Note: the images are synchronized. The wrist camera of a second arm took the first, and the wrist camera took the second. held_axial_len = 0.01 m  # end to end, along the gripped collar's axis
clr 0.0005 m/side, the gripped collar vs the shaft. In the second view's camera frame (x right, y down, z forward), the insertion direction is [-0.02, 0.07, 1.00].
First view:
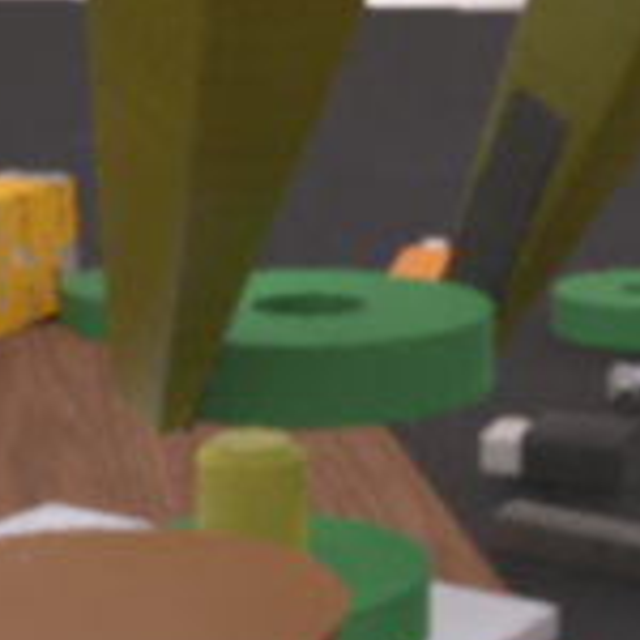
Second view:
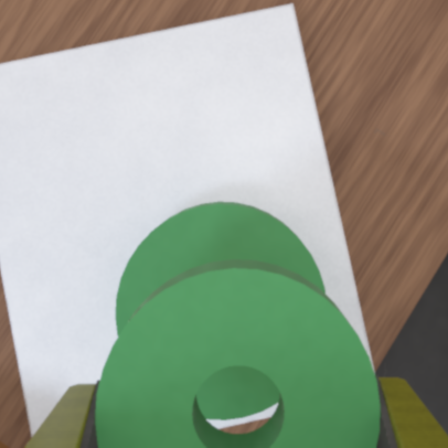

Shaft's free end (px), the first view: (250, 439)
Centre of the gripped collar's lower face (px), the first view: (311, 383)
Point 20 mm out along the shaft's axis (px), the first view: (244, 280)
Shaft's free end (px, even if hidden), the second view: (219, 331)
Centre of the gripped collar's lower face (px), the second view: (238, 390)
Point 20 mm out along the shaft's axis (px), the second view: (216, 365)
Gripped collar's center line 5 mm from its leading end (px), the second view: (238, 401)
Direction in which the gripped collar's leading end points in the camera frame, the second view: [-0.02, 0.07, 1.00]
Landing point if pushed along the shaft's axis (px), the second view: (237, 375)
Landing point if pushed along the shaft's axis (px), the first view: (313, 445)
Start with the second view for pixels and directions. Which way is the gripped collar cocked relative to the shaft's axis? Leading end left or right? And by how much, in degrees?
0.0°
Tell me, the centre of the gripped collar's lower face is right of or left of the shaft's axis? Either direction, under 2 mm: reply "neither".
Right
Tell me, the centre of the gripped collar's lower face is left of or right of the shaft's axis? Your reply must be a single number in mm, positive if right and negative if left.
4
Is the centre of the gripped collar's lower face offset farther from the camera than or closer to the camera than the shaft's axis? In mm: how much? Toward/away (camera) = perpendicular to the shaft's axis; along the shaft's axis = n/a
Farther, 8 mm
